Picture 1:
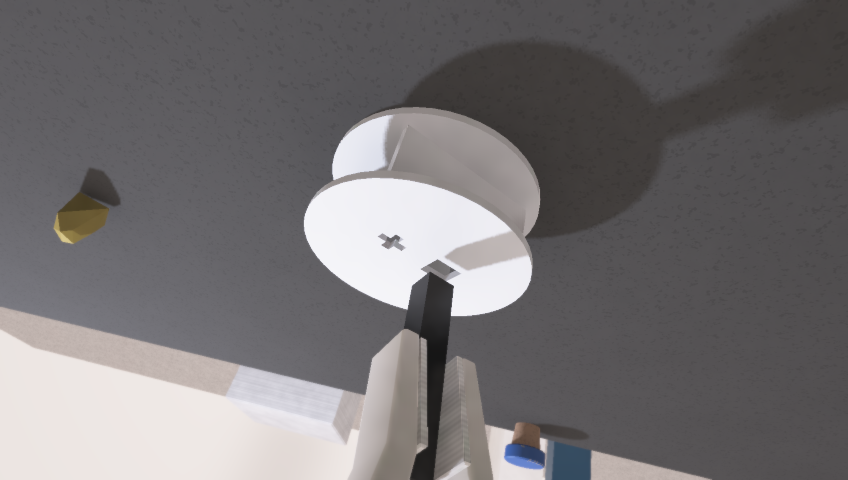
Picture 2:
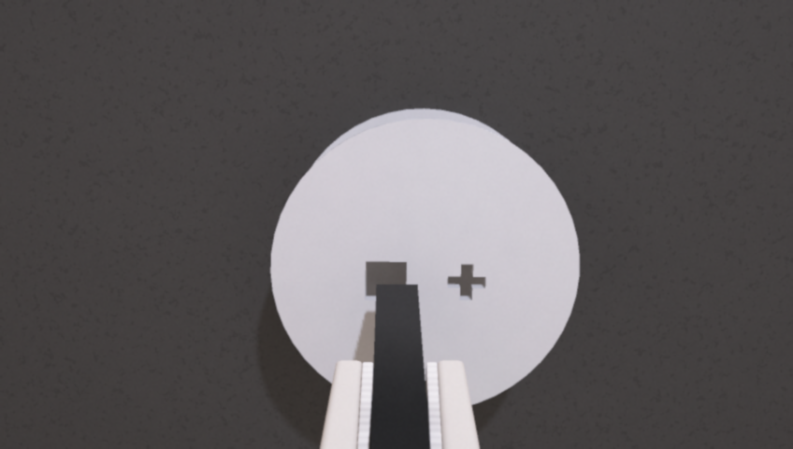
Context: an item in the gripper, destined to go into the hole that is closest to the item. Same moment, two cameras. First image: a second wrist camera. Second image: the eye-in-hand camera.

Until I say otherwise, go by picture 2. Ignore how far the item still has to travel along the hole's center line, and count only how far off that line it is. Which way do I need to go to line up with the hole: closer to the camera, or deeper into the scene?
Closer to the camera.
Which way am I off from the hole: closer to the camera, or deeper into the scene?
Deeper into the scene.
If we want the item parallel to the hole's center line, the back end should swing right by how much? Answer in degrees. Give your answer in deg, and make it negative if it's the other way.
-1
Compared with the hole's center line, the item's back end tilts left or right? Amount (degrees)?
Right, 1°
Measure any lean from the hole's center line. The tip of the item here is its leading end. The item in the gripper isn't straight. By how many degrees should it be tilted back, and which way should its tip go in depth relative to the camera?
11°, tip away from the camera
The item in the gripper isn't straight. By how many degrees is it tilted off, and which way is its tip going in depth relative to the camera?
11°, tip toward the camera
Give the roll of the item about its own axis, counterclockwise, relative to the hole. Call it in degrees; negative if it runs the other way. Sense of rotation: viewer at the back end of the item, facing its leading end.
+1
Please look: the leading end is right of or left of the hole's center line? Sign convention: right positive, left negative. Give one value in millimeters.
+2.6
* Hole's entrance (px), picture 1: (440, 271)
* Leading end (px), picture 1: (432, 284)
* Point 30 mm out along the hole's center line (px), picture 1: (417, 361)
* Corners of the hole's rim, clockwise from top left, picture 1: (419, 269), (437, 259), (461, 273), (443, 282)
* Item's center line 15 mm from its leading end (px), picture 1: (426, 326)
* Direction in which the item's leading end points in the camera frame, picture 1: [0.13, -0.70, 0.70]
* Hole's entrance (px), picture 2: (385, 281)
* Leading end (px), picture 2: (397, 301)
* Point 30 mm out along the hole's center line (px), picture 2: (382, 336)
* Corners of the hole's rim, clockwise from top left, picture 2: (365, 261), (406, 261), (406, 300), (365, 300)
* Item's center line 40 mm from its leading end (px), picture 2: (399, 434)
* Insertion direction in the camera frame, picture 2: [0.00, -0.24, 0.97]
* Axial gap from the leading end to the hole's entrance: 7.1 mm
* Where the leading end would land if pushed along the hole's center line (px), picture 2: (397, 289)
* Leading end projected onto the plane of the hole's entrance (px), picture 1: (437, 265)
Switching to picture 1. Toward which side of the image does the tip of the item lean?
Left
